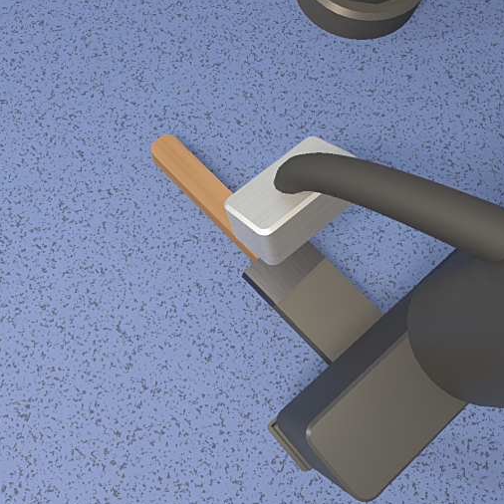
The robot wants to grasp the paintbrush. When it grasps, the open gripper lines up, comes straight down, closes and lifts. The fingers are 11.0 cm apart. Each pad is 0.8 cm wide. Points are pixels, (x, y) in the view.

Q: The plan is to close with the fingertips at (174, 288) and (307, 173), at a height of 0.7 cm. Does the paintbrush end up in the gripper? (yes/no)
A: yes
